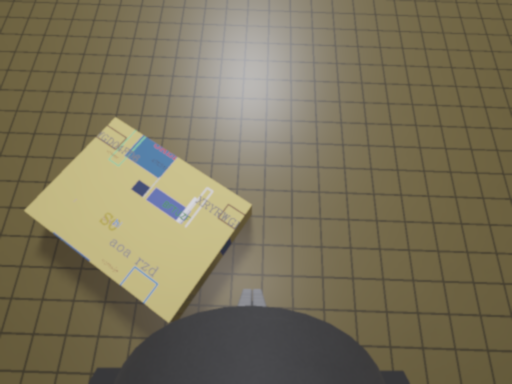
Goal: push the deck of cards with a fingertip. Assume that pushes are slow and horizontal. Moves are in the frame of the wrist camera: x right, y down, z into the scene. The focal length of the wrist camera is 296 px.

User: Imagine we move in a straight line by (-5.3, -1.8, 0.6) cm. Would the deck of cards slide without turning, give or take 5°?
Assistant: No.

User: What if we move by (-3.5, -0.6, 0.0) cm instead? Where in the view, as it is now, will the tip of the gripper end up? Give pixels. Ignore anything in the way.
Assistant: (175, 283)
